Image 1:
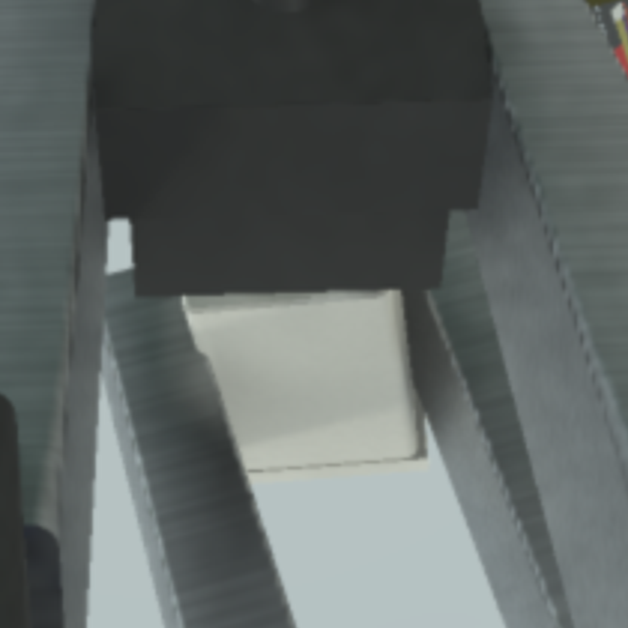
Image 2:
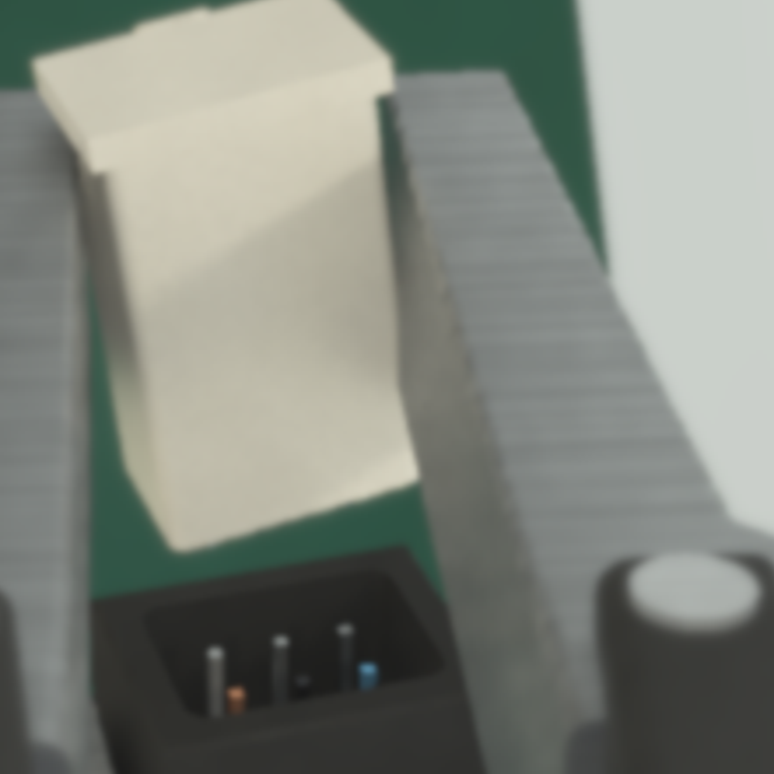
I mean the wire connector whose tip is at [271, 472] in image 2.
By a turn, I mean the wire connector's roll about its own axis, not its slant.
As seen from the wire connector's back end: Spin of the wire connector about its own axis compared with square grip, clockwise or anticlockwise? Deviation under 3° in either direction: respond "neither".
Anticlockwise
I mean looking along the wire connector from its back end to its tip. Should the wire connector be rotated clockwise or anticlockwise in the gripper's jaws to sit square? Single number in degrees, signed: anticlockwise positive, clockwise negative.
-16
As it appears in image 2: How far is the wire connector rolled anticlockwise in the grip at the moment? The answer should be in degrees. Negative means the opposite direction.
16
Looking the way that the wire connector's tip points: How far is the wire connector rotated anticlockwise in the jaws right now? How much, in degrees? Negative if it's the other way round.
16
